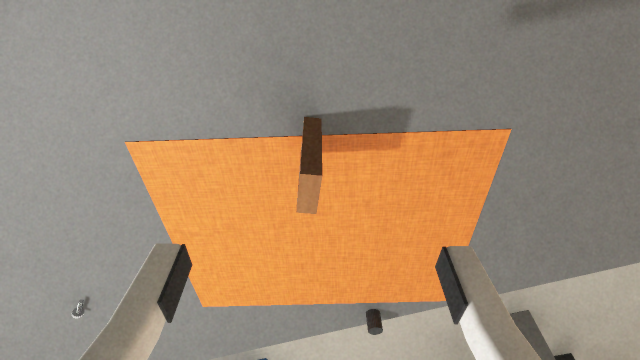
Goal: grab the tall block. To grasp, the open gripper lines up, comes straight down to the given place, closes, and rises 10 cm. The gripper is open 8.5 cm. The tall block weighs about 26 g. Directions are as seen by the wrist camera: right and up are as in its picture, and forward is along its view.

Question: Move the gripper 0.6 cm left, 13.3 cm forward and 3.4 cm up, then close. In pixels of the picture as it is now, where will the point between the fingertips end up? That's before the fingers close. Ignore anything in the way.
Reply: (309, 168)

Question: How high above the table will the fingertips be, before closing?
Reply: 5.7 cm

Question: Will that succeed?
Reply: Yes.

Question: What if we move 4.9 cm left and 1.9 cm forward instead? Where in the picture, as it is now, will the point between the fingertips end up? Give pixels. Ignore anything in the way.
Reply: (193, 244)

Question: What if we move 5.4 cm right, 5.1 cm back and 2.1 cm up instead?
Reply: (603, 208)

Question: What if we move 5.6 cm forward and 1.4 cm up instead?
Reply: (316, 203)

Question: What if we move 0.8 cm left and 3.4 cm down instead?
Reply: (289, 355)
